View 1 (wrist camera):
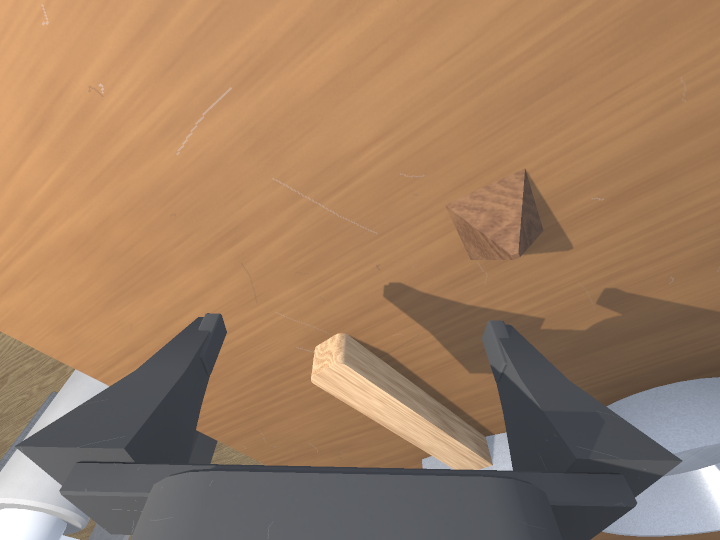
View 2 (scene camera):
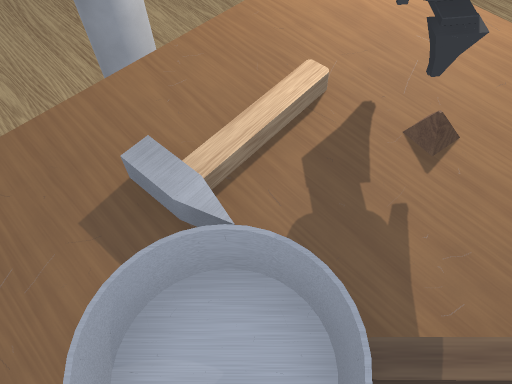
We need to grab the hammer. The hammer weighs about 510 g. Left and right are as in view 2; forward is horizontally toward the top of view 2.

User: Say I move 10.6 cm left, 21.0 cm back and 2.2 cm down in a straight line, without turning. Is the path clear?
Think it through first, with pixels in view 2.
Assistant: Path of the gripper's tip: (416, 35) to (293, 301)
Height above the table: 5.4 cm to 3.2 cm
After 17.5 cm, a finger hits the pan at (339, 283).
Answer: No
